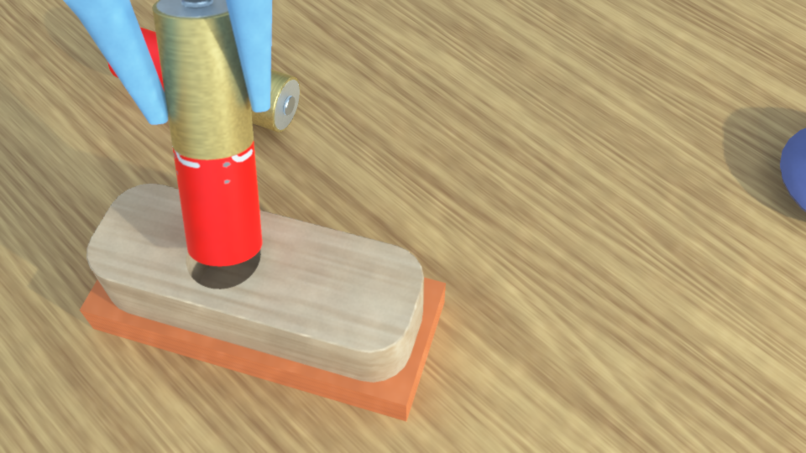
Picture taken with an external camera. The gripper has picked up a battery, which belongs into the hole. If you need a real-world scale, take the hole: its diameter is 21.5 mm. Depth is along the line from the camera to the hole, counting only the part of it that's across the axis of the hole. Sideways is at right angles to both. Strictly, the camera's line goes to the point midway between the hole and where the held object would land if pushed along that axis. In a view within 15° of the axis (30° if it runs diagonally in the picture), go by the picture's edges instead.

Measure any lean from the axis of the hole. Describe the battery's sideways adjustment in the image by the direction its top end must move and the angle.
Left, 11°

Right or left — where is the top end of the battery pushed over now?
It is pushed over to the right.
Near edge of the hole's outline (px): (234, 286)
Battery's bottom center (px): (225, 245)
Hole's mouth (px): (223, 256)
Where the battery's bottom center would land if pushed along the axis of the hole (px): (227, 253)
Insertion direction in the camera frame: [0.01, 0.54, 0.84]
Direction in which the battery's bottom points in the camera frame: [-0.02, 0.84, 0.54]

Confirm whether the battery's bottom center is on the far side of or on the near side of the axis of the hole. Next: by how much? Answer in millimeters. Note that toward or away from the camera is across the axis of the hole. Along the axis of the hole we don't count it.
Far side, 0.5 mm
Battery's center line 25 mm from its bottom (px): (216, 168)

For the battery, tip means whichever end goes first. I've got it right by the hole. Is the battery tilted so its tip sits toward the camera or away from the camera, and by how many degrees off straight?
Tip toward the camera, 22°
